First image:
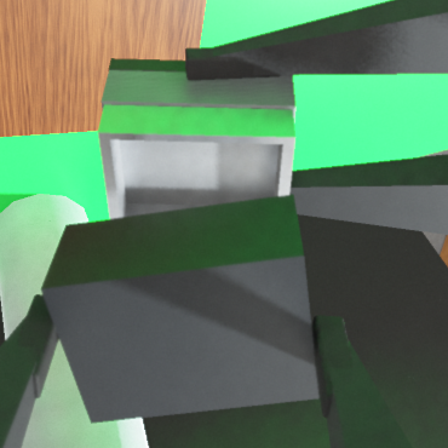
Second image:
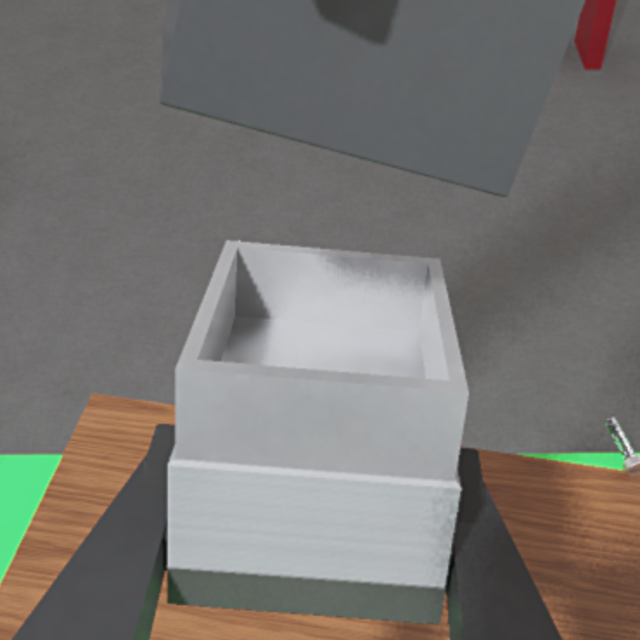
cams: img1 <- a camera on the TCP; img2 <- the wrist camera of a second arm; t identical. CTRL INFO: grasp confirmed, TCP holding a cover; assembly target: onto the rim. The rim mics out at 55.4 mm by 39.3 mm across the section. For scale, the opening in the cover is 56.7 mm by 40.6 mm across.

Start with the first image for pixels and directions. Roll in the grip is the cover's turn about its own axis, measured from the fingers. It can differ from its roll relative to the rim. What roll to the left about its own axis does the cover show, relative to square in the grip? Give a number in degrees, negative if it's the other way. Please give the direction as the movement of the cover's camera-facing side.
+13.9
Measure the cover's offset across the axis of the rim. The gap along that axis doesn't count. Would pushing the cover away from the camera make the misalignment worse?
Yes
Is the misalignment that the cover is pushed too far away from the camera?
Yes
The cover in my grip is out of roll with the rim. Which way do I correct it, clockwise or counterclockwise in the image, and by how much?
Clockwise, by 9.9°.
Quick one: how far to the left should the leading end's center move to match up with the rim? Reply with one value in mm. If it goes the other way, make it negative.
+0.4
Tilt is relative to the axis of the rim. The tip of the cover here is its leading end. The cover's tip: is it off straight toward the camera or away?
Away, by 12.3°.
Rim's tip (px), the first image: [197, 190]
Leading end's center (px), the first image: [193, 277]
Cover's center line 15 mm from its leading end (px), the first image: [190, 310]
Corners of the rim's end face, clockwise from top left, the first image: [97, 132], [295, 137], [284, 239], [111, 235]
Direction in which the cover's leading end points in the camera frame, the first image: [0.00, -0.57, 0.82]
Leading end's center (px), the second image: [312, 95]
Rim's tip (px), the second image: [329, 304]
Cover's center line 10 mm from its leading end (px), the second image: [332, 23]
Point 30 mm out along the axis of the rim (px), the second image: [344, 110]
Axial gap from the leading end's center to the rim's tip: 31.8 mm
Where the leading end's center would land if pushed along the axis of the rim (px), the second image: [298, 302]
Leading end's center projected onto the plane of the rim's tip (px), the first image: [198, 202]
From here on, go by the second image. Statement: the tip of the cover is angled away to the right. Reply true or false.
false
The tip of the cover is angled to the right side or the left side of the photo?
It is angled to the left side.
